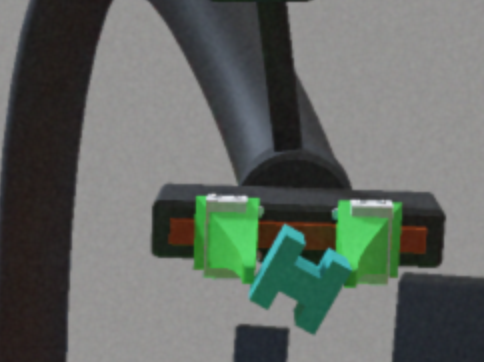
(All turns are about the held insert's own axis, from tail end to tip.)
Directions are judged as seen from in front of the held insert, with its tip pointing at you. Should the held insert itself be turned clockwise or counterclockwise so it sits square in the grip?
Counterclockwise
